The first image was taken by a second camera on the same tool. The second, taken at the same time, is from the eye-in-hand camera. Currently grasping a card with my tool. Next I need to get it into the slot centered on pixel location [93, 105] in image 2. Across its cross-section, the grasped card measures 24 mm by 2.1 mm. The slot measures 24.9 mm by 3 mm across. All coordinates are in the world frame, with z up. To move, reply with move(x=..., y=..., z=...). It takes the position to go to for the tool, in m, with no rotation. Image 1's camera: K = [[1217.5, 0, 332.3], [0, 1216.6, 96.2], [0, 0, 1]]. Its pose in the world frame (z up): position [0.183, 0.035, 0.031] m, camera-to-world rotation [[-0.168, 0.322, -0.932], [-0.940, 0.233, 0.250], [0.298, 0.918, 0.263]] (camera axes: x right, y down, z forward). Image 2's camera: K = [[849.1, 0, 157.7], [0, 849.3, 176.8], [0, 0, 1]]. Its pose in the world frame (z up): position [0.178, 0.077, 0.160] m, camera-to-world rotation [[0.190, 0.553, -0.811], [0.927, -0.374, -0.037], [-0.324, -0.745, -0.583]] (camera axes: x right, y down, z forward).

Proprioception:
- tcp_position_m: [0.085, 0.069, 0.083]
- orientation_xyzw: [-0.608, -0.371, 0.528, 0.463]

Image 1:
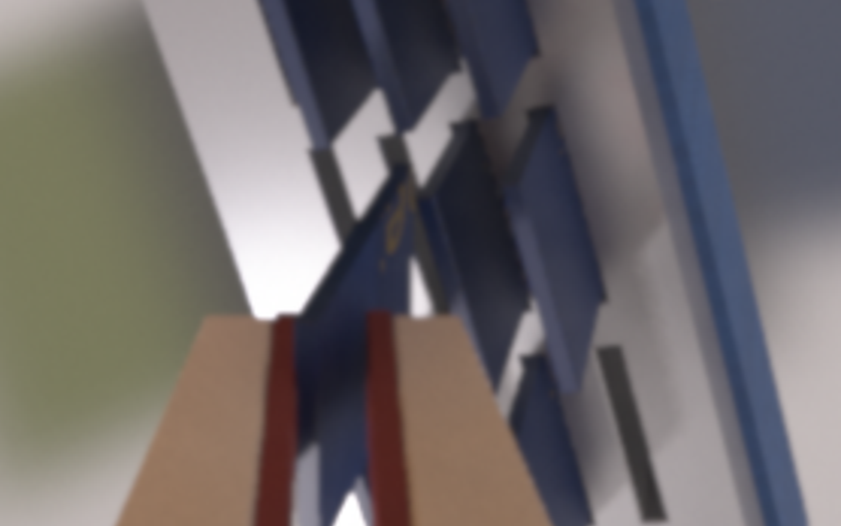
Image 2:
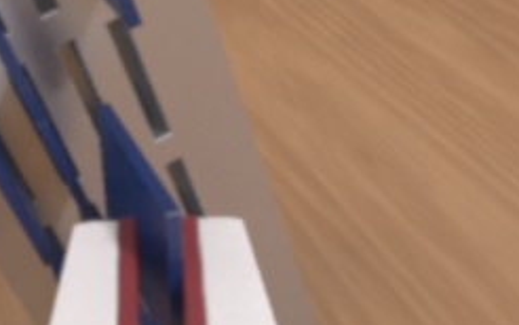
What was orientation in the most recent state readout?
[-0.608, -0.371, 0.528, 0.463]

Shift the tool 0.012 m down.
move(x=0.085, y=0.069, z=0.071)

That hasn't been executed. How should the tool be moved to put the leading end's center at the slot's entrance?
move(x=0.069, y=0.070, z=0.086)
